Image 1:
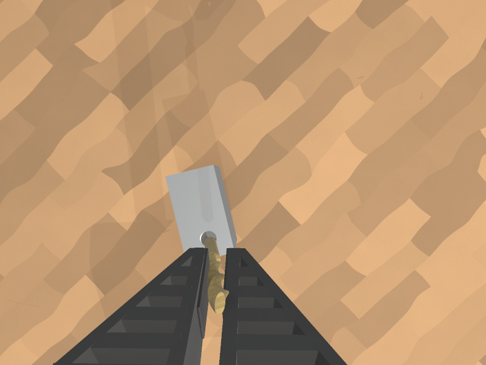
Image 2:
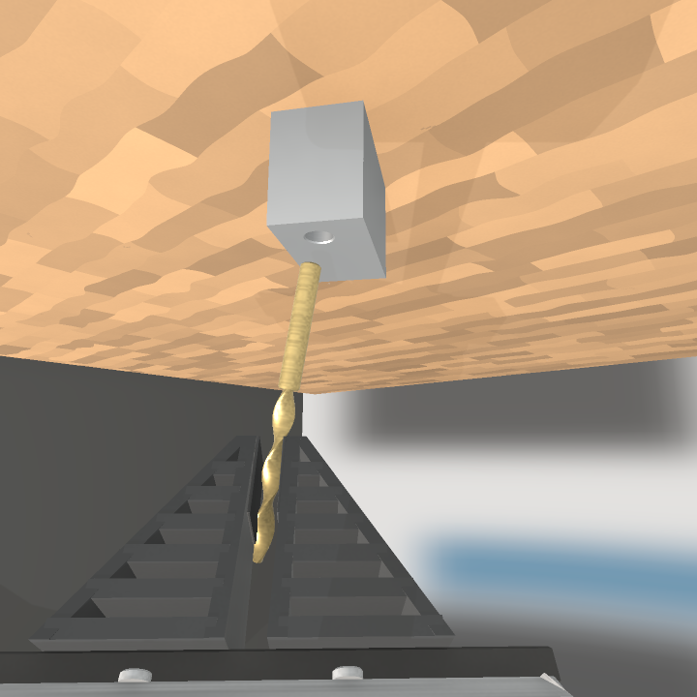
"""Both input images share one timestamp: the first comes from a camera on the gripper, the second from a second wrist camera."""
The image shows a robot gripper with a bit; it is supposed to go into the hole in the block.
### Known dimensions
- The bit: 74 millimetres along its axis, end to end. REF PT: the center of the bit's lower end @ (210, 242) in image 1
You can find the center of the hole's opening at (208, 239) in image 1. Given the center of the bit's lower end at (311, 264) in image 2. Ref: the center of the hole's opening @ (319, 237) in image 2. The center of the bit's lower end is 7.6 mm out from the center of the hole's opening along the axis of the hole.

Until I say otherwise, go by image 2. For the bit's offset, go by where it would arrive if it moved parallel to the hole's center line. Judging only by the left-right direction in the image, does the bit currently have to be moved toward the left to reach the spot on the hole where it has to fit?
No
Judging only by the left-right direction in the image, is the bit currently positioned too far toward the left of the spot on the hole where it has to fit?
Yes
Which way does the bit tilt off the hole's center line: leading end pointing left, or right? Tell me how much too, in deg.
right, 9°
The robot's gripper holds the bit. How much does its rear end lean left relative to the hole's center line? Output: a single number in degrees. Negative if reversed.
9
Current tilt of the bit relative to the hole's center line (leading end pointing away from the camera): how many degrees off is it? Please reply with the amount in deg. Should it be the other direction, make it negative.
-1
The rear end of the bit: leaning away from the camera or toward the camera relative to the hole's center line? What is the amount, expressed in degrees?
away, 1°
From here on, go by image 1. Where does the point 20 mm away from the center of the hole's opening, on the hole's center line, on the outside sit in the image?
(202, 248)
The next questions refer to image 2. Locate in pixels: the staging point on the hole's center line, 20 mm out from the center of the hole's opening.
(317, 310)
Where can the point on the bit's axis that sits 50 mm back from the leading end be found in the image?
(276, 458)
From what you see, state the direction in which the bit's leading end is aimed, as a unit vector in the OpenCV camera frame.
[0.16, -0.97, 0.18]
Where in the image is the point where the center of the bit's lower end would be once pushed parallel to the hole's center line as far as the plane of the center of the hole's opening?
(311, 237)
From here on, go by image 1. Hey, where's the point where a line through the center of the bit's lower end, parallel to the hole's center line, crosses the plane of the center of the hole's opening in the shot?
(212, 239)
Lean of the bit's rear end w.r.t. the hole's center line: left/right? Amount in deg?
right, 9°
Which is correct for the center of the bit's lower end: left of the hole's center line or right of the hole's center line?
right
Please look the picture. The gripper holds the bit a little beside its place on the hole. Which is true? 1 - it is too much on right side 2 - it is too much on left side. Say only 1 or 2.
1
